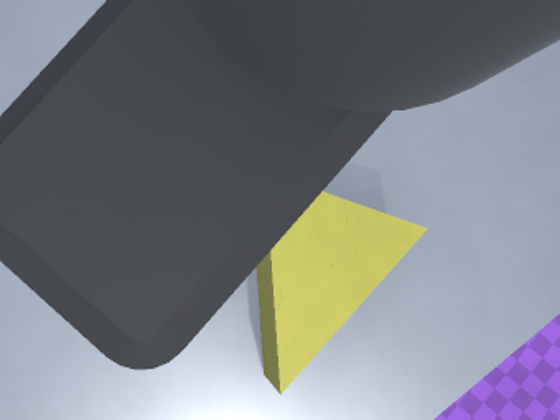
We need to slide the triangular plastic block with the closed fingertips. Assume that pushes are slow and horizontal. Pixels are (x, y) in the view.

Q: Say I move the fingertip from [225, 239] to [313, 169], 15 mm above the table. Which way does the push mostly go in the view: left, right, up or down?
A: right

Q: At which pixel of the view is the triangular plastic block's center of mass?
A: [312, 263]

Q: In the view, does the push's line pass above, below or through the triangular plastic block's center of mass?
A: Above it

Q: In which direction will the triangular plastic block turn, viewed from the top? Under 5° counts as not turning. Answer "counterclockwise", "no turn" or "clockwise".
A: clockwise
